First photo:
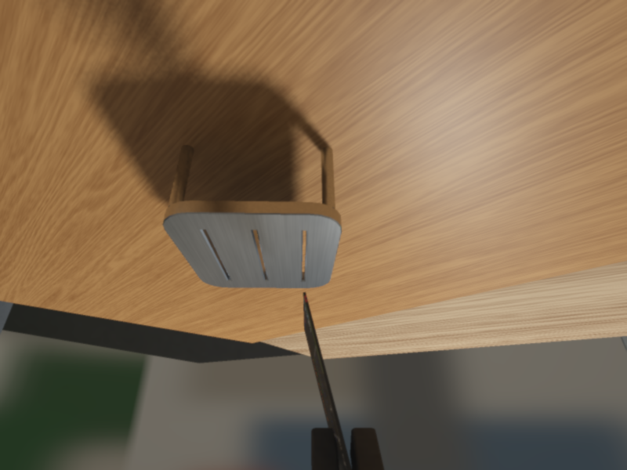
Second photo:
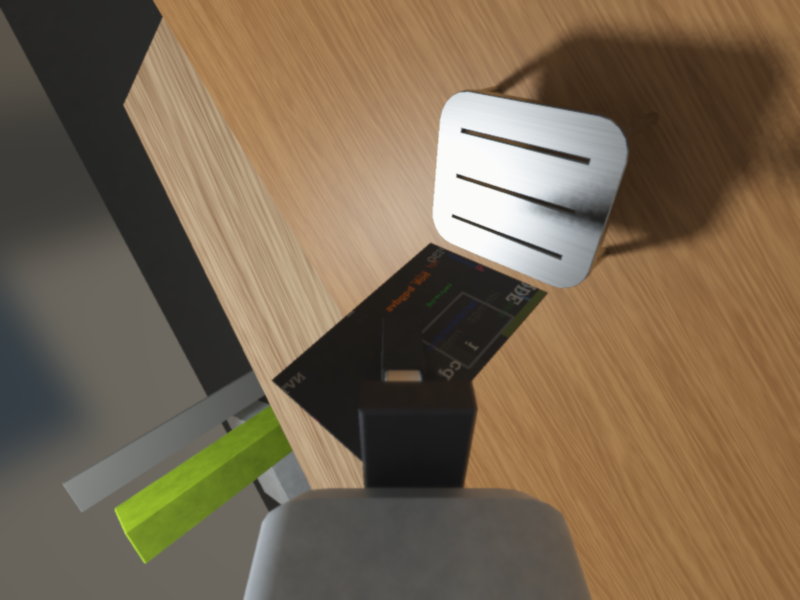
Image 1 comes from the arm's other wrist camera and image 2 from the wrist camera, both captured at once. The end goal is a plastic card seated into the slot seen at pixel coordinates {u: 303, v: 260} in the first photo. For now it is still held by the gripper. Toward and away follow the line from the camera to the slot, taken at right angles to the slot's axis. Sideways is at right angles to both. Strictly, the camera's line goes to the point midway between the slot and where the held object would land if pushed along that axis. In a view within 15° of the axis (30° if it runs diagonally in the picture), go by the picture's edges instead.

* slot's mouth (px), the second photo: (502, 234)
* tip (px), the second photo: (484, 265)
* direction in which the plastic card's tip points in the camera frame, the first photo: [-0.24, -0.86, 0.44]
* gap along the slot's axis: 27 mm
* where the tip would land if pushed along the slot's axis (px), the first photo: (304, 252)
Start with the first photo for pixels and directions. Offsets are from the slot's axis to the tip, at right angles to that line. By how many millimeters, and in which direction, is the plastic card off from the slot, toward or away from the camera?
8 mm toward the camera
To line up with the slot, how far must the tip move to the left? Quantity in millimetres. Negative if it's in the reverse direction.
0
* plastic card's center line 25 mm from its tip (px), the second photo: (444, 304)
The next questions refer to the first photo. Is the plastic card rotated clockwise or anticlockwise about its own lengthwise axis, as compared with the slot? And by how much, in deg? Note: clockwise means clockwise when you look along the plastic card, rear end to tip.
anticlockwise, 1°
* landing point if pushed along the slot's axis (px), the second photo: (519, 242)
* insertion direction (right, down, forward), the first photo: [0.00, -0.89, 0.47]
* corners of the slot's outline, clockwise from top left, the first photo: (303, 232), (306, 232), (304, 280), (301, 280)
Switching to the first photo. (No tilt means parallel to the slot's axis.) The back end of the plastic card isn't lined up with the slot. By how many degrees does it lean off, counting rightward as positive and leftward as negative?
+14°
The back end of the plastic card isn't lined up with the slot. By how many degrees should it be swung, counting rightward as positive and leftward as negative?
-14°
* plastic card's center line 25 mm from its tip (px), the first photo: (321, 379)
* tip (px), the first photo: (304, 313)
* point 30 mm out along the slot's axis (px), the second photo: (461, 260)
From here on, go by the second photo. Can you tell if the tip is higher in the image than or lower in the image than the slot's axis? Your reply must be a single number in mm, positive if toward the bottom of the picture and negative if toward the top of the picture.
7
